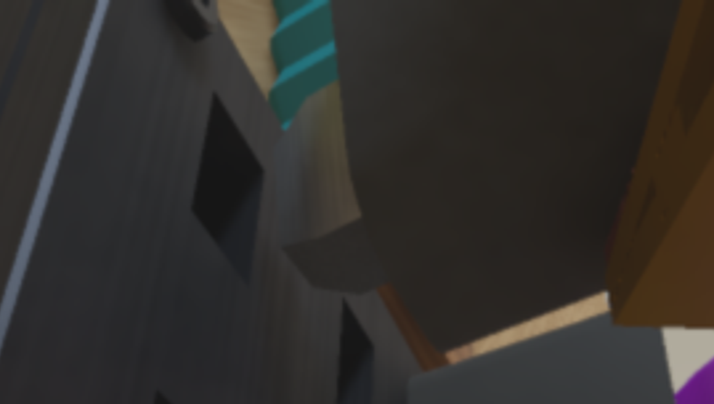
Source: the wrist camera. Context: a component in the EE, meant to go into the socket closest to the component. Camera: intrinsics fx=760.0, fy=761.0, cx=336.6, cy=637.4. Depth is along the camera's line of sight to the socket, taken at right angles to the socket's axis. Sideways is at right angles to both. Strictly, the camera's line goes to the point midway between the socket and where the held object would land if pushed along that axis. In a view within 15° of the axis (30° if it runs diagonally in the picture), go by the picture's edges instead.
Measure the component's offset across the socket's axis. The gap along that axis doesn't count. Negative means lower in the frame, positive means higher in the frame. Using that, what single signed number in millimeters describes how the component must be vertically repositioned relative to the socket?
+3.9 mm
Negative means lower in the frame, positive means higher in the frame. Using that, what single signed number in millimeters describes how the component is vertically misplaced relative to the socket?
-3.9 mm
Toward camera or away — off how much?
2.2 mm away from the camera.
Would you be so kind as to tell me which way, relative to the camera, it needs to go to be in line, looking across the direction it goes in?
Toward the camera
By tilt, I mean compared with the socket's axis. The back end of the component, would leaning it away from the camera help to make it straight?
No
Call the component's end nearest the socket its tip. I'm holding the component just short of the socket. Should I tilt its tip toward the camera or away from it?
Away from the camera.
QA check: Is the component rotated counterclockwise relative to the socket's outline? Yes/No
Yes
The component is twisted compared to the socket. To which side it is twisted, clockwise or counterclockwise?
Counterclockwise
